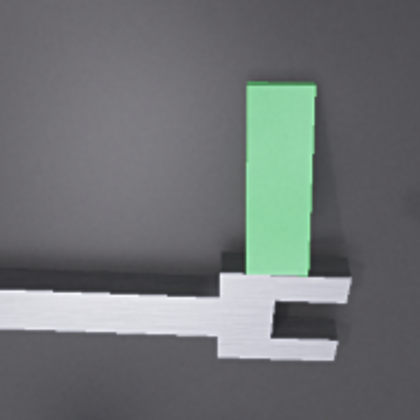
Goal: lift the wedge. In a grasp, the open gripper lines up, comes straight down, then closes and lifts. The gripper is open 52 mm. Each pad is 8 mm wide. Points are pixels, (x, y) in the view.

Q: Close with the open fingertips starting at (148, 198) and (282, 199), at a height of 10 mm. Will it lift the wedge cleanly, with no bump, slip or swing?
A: No.
